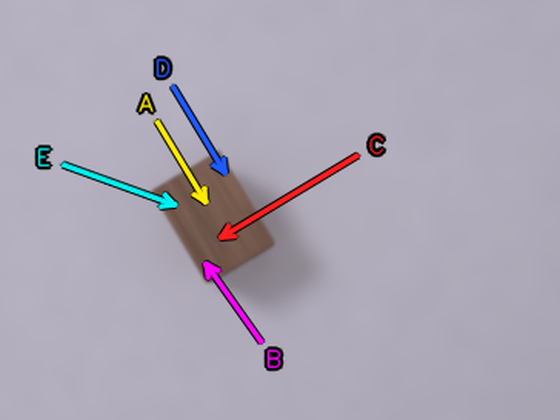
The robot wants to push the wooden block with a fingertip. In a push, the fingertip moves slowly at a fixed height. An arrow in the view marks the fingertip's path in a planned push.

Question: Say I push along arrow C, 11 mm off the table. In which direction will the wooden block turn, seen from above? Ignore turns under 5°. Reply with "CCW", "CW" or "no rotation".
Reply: CW
